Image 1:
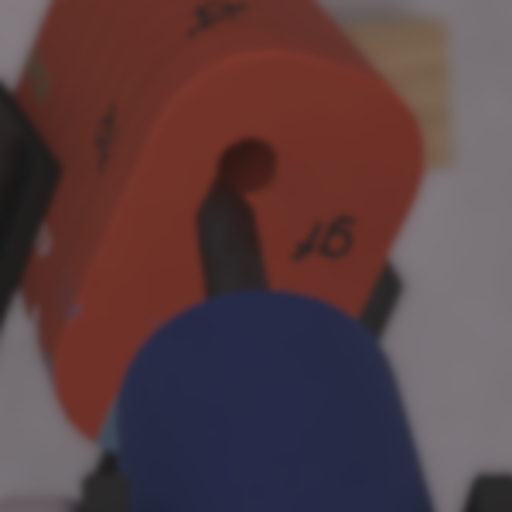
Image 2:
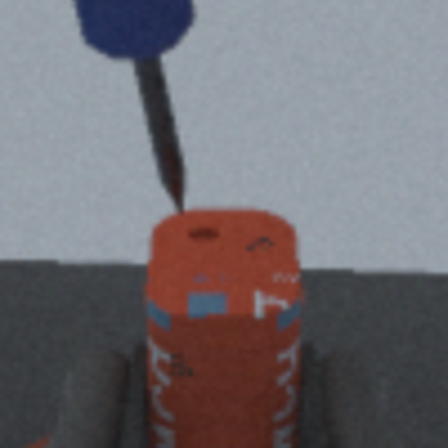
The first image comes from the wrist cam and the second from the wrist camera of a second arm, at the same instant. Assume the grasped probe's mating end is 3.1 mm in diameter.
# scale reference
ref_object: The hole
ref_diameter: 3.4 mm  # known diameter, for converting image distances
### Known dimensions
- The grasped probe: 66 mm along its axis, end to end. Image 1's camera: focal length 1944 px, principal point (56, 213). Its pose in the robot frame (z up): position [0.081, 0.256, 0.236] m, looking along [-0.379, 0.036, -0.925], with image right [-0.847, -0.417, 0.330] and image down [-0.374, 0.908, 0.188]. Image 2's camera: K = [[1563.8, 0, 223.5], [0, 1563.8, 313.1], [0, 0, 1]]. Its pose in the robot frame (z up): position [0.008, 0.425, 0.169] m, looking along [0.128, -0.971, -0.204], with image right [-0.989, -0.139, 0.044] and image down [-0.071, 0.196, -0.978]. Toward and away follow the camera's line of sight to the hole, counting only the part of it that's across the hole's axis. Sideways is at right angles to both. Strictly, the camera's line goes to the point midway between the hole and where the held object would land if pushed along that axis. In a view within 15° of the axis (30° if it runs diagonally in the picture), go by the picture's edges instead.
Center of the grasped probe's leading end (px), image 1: (218, 179)
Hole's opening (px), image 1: (247, 168)
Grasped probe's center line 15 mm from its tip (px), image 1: (242, 323)
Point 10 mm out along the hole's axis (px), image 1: (303, 255)
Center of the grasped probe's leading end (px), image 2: (181, 213)
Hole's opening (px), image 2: (203, 233)
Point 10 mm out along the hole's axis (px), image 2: (203, 150)
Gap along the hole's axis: 3 mm
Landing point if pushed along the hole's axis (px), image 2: (181, 233)
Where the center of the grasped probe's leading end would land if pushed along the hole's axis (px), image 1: (205, 158)
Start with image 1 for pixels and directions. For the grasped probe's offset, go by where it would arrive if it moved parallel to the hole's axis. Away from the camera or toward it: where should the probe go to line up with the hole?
Away from it
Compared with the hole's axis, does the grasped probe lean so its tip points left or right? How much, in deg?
9° right
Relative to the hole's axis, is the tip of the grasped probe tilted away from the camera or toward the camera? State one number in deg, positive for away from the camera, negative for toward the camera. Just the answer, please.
6
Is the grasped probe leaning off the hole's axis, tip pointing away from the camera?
Yes
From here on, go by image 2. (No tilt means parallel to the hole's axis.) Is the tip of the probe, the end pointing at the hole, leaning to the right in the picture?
Yes
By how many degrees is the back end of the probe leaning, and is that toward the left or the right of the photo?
10°, toward the left.
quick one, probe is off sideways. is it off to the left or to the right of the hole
to the left
